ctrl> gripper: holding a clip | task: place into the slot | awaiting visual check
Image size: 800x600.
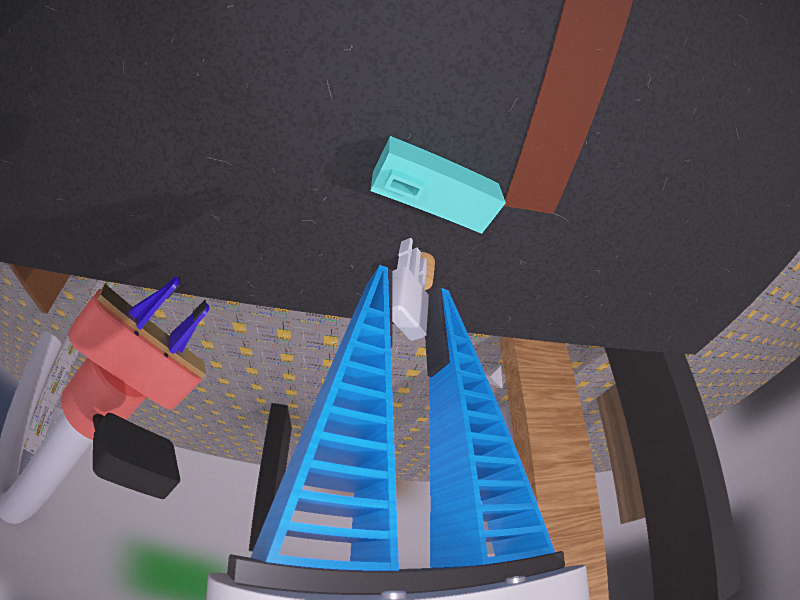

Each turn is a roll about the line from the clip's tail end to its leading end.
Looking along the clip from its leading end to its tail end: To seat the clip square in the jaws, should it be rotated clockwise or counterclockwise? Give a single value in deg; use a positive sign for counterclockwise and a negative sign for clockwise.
-31
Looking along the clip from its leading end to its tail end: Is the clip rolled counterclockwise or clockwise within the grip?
Counterclockwise
